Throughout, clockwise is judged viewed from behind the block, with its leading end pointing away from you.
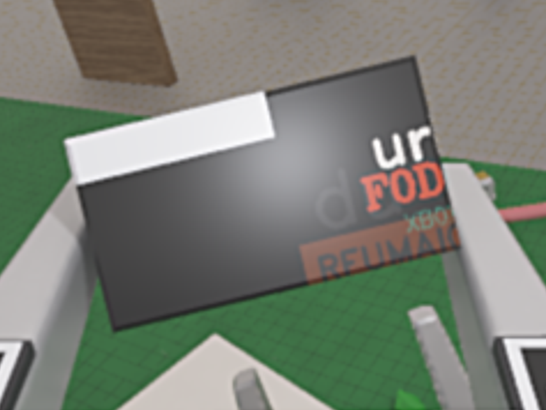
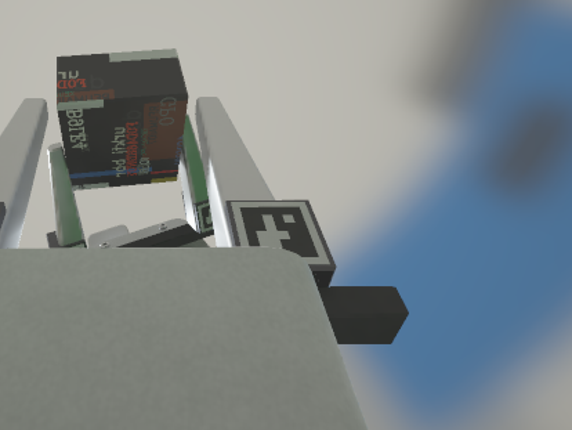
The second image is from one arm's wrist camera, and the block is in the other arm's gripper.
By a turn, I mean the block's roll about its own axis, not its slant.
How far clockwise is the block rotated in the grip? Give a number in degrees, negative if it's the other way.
-13
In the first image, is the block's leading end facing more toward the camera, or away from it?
Away
